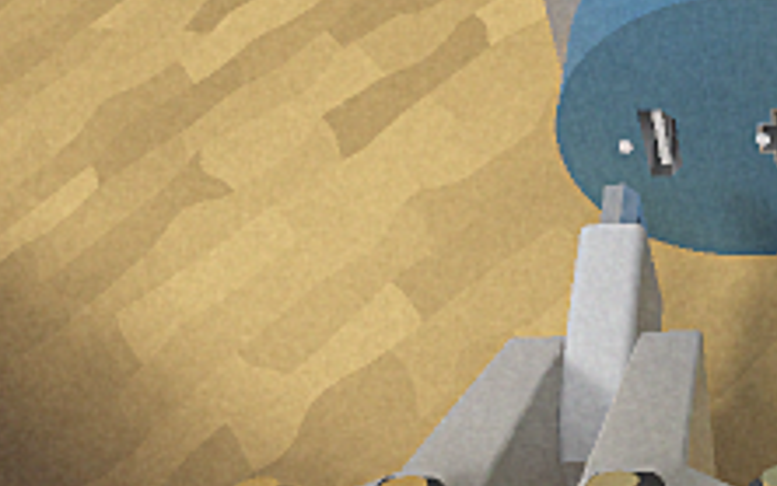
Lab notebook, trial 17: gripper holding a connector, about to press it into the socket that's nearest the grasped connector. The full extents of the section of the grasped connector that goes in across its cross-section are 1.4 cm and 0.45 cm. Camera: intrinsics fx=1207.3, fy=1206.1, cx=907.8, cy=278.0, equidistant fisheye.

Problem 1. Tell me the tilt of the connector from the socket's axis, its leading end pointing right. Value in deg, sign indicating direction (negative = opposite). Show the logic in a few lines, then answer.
Leading end at [629, 216]
30 mm back along its center line: [610, 396]
If it were straight, that would be at [615, 399]
The difference has a component of 5.4 px left
At about 7.82 px/mm, that's 5.4 / 7.82 = 0.7 mm
Its back end leans asin(0.7 / 30) = 1° that way, so its leading end points right
=> 1
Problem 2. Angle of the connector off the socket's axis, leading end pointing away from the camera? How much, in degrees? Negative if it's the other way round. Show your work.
Leading end at [629, 216]
30 mm back along its center line: [610, 396]
If it were straight, that would be at [615, 399]
The difference has a component of 2.6 px towards the camera
At about 3.95 px/mm, that's 2.6 / 3.95 = 0.7 mm
Its back end leans asin(0.7 / 30) = 1° that way, so its leading end points away from the camera
=> 1
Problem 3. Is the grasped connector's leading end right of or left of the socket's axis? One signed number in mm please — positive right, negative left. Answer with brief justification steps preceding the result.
Leading end at [629, 216], socket at [661, 143]
Gap along the axis ≈ 13.3 mm
Pushed straight in, it lands at [635, 146]
Its miss has a component of 25.8 px left
Scale that way ≈ 6.71 px/mm
Offset = 25.8 / 6.71 = 3.8 mm
=> -3.8
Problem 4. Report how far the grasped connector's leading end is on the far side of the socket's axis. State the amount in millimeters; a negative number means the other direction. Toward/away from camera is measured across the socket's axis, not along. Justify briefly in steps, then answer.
Leading end at [629, 216], socket at [661, 143]
Gap along the axis ≈ 13.3 mm
Pushed straight in, it lands at [635, 146]
Its miss has a component of 4.7 px away from the camera
Scale that way ≈ 4.53 px/mm
Offset = 4.7 / 4.53 = 1.0 mm
=> 1.0
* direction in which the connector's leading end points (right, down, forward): [-0.06, -0.79, 0.61]
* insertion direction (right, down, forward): [-0.07, -0.81, 0.58]
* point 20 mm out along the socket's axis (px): [653, 251]
